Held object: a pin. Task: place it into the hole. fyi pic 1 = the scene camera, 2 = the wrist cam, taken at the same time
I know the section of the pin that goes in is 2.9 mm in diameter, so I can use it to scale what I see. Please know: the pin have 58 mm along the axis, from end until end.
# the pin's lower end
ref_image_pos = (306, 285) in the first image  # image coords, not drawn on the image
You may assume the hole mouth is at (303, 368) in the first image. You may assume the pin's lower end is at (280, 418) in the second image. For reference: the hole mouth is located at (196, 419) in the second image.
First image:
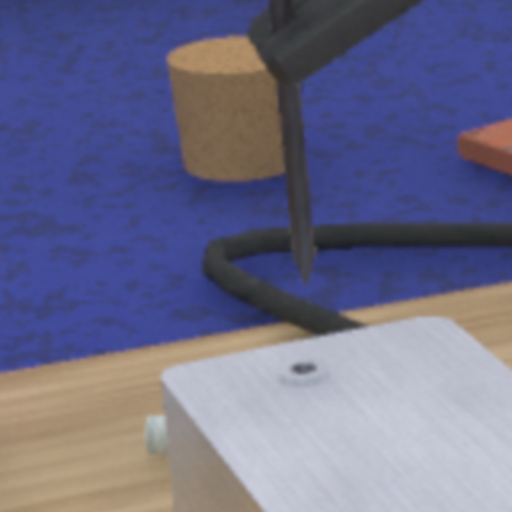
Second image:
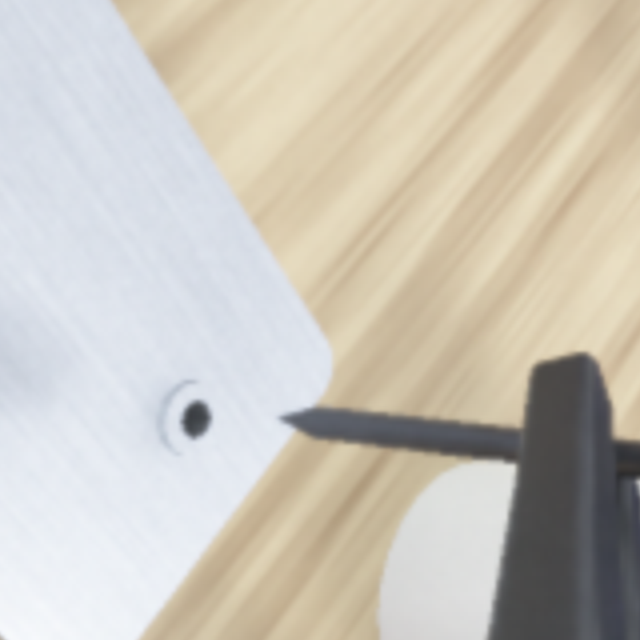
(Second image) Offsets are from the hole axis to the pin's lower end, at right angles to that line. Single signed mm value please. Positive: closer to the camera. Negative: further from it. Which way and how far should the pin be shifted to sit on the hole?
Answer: -2.4
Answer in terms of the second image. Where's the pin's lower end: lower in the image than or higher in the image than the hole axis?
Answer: higher
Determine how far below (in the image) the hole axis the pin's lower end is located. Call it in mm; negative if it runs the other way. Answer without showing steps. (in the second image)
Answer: -1.6
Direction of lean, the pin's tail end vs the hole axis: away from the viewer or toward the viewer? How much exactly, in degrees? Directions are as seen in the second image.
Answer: away, 0.2°
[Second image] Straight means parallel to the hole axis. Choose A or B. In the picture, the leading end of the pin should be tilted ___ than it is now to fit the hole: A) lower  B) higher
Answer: B
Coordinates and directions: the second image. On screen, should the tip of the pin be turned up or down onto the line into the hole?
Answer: up
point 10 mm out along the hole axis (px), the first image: (299, 298)
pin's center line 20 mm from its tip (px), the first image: (293, 137)
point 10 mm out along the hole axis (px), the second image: (273, 435)
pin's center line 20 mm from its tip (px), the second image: (465, 439)
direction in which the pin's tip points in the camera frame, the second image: [-0.84, -0.07, 0.54]
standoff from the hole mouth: 12.8 mm
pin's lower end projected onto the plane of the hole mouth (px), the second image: (179, 398)
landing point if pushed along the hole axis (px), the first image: (311, 376)
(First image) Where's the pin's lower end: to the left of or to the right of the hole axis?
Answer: right
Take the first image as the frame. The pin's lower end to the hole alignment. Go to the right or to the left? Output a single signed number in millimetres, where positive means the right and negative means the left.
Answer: -1.0
